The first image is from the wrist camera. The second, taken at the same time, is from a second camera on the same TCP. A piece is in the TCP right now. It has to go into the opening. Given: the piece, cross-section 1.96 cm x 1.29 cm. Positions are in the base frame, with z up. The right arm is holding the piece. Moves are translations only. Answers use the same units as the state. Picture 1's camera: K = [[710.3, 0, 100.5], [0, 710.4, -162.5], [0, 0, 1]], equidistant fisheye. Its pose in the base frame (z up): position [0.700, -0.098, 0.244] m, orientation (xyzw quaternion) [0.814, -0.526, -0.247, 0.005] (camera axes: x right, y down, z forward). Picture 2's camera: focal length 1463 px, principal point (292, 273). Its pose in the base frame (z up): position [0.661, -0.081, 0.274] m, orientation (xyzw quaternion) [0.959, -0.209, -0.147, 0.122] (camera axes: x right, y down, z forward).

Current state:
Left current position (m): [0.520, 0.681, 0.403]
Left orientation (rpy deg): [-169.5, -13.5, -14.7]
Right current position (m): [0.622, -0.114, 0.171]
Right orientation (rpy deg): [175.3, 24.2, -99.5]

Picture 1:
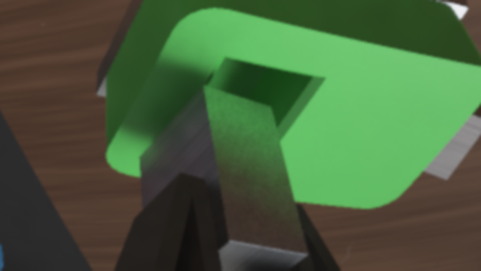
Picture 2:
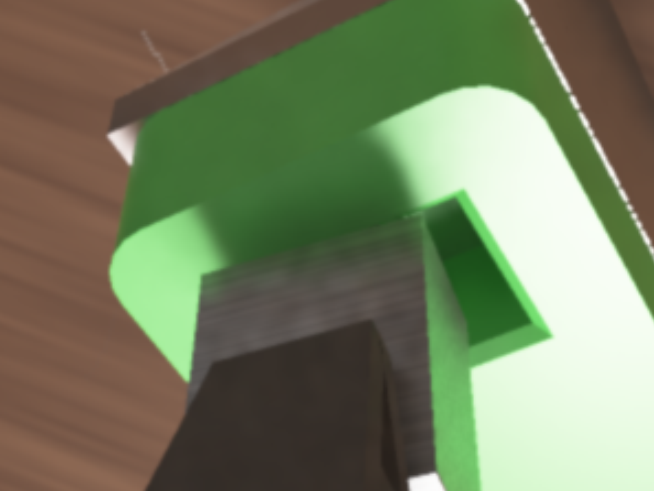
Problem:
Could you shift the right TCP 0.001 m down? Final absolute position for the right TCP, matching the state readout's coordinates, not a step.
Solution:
[0.622, -0.114, 0.170]
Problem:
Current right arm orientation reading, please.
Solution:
[175.3, 24.2, -99.5]
